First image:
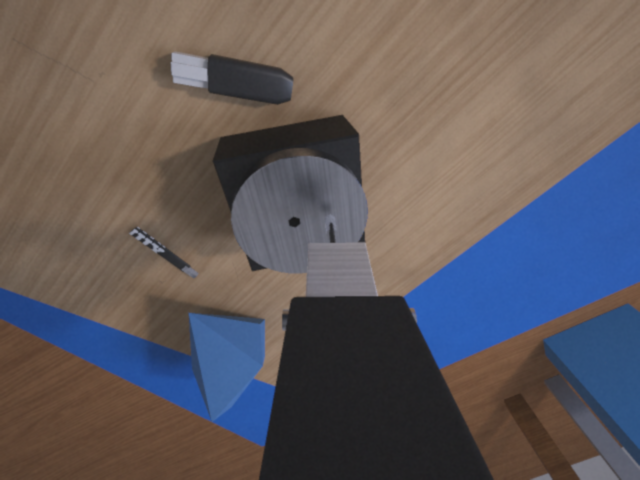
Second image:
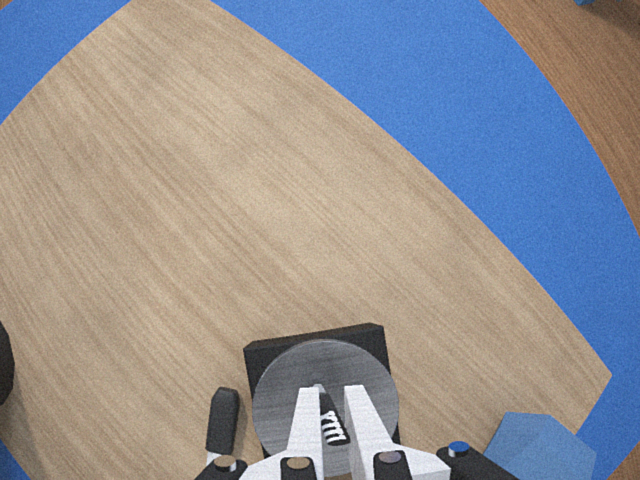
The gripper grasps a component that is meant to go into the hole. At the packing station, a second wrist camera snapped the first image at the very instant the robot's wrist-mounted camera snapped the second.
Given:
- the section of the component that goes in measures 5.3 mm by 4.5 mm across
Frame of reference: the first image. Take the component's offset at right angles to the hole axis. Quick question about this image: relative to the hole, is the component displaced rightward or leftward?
It's displaced rightward.
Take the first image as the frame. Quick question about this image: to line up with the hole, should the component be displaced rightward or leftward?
It should be displaced leftward.
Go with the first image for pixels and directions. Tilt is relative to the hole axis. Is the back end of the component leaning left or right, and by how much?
Left, 7.2°
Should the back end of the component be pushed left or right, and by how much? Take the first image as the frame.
Right, 7.2°
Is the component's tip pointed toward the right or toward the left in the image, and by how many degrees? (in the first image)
Toward the right, 7.2°
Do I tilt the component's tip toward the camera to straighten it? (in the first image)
No.
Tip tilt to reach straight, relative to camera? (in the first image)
3.6° away from the camera.
